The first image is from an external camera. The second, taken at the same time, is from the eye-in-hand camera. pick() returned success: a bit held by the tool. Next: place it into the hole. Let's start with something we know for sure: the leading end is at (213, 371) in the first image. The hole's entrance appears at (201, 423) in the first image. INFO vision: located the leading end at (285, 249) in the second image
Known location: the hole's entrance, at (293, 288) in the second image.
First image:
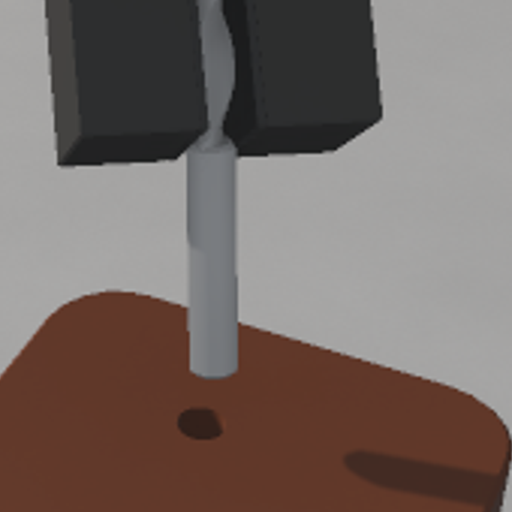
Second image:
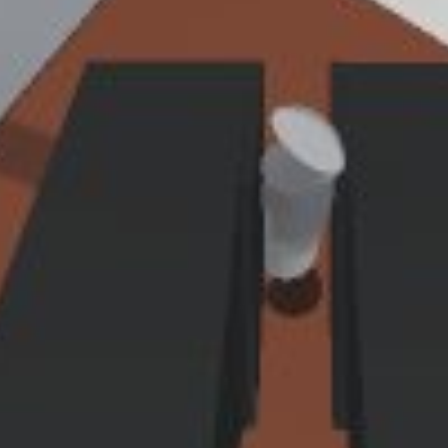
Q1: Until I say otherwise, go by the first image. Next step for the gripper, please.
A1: Tilt the bit's rear end 5° to the right and 14° toward the viewer, pivoting on its leading end. Move the bit 0.001 m to the left. Then guide it straight in.
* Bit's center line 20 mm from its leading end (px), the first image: (211, 197)
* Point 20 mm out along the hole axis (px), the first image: (212, 279)
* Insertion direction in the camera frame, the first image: [-0.01, 0.83, 0.56]
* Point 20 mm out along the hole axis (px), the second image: (295, 203)
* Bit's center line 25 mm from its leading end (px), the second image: (293, 213)
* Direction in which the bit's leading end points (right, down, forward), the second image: [-0.08, 0.14, 0.99]
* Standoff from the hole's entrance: 0.008 m
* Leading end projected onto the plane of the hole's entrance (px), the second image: (285, 281)
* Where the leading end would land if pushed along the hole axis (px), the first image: (209, 426)

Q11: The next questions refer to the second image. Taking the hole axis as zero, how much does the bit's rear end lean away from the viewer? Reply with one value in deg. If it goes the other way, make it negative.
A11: -15
